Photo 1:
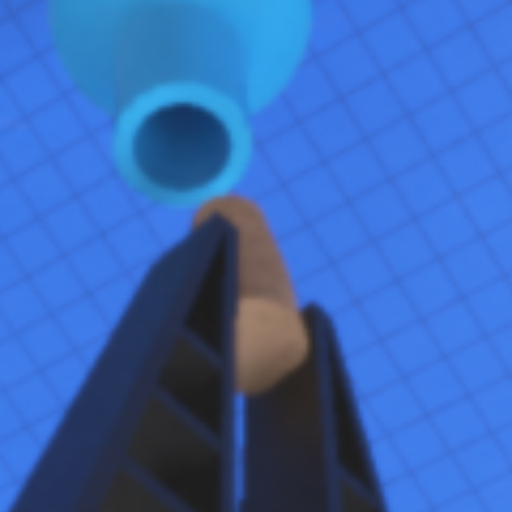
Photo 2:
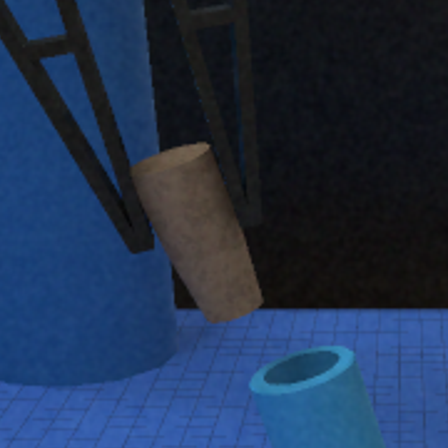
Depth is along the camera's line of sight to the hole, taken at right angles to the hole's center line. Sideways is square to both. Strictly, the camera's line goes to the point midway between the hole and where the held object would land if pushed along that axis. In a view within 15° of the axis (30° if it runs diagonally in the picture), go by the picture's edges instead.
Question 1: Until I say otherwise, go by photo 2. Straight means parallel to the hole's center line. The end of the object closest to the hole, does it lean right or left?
It leans right.

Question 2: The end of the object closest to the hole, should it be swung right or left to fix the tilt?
It should be swung left.

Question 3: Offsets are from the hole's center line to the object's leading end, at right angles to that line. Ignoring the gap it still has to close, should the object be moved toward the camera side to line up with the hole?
No

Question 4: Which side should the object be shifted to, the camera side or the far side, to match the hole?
The far side, 1.1 mm.

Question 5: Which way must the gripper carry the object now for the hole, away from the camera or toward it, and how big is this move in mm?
Away from the camera, 1.1 mm.

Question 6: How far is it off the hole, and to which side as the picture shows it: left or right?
6.6 mm to the left

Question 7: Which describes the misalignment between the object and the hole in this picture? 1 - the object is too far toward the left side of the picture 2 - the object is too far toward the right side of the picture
1

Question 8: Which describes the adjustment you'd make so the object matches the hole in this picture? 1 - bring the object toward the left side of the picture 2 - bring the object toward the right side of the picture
2
